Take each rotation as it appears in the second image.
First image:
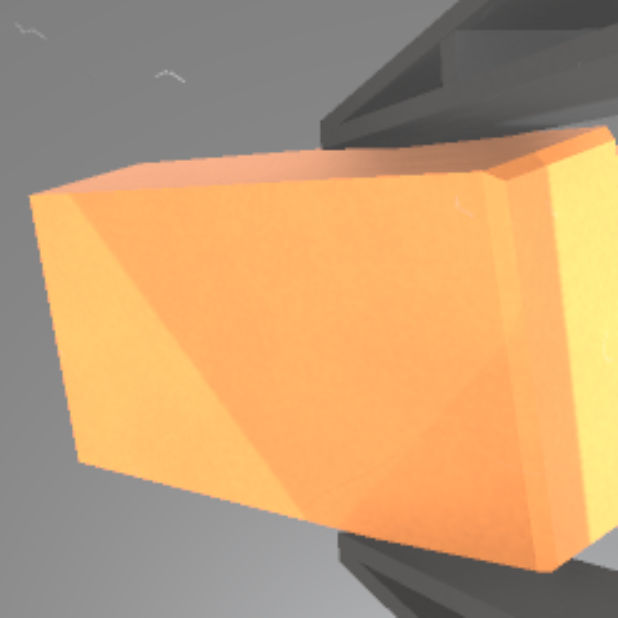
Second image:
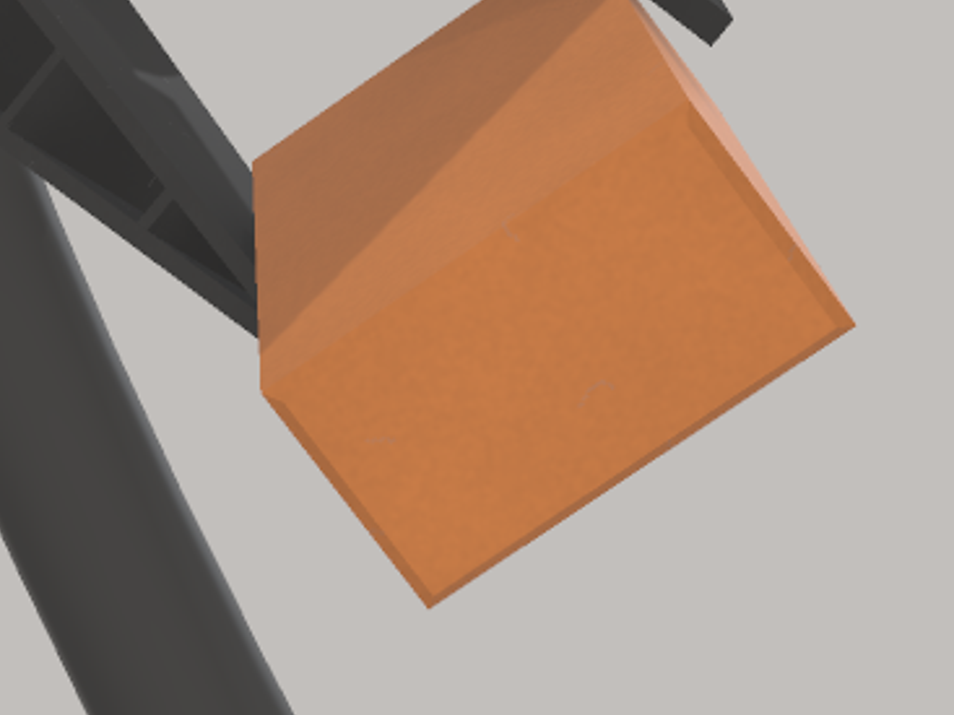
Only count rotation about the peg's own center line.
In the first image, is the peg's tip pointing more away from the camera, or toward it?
away
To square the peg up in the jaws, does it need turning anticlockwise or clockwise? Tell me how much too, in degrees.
14 degrees anticlockwise
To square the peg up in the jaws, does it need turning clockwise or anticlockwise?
anticlockwise
